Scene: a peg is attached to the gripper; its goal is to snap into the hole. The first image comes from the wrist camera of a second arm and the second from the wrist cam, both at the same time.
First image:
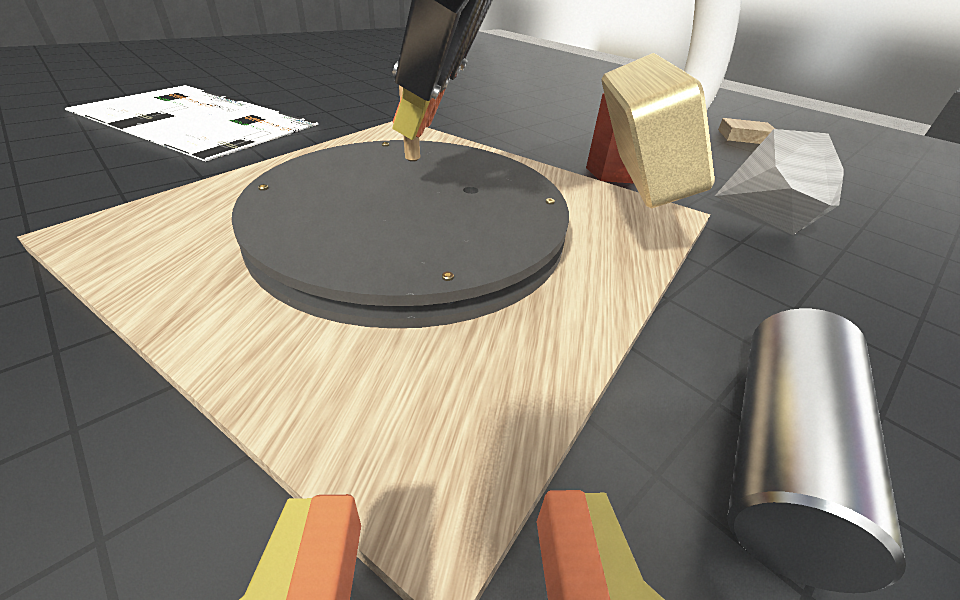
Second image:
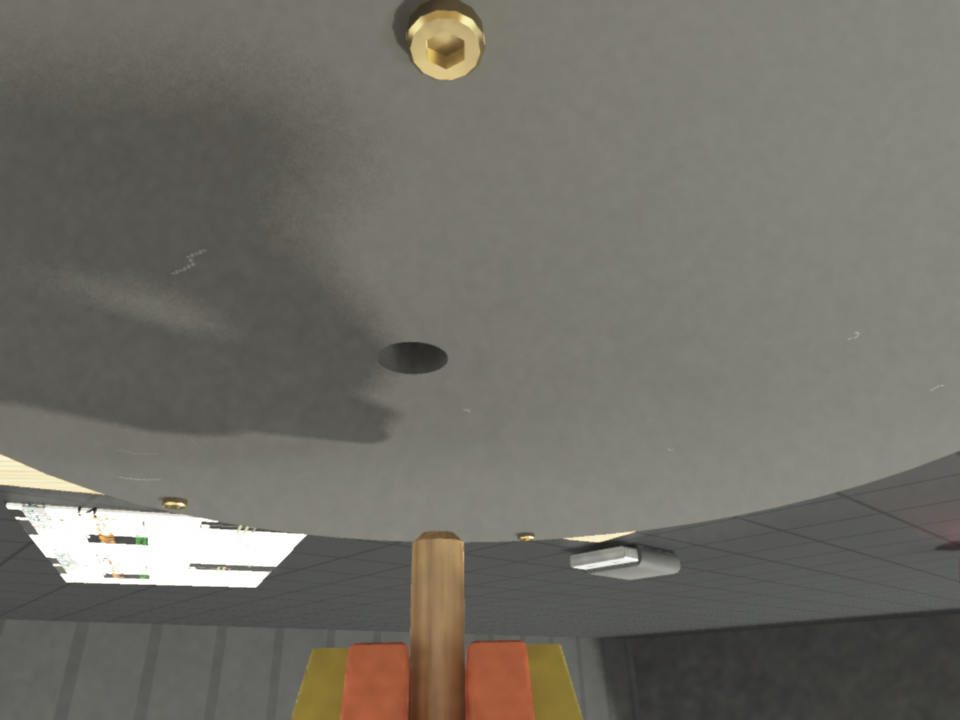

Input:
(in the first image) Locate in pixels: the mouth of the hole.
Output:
(470, 190)
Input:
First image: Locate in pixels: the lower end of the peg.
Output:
(412, 159)
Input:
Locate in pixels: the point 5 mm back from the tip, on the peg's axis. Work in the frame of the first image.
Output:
(412, 148)
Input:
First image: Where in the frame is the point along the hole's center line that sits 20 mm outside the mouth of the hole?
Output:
(473, 146)
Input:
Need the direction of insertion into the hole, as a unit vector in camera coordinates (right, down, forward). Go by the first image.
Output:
[-0.06, 0.77, 0.63]
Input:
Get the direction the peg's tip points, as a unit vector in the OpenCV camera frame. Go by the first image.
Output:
[-0.02, 0.78, 0.62]
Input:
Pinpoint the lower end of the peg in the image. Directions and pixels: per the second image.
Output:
(438, 533)
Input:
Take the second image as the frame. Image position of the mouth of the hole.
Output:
(412, 358)
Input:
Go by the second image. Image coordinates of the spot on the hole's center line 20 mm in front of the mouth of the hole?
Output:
(407, 560)
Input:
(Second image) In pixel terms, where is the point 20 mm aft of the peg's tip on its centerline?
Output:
(437, 707)
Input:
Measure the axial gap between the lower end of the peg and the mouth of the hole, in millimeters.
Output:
12 mm
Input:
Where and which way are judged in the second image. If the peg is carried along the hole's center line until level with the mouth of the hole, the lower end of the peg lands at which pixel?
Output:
(438, 444)
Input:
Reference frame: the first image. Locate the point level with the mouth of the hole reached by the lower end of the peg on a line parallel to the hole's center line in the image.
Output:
(413, 185)
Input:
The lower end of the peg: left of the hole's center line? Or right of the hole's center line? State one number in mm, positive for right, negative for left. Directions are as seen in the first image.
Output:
-26
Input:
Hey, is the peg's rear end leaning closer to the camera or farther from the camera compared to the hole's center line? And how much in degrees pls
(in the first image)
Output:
Farther, 1°
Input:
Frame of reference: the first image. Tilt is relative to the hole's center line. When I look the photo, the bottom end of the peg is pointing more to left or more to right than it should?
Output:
right
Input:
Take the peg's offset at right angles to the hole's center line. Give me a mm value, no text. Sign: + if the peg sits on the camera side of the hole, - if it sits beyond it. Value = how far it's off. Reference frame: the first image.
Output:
-3
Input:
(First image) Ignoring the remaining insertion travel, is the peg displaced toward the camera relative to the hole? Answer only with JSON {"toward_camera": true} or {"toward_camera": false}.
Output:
{"toward_camera": false}
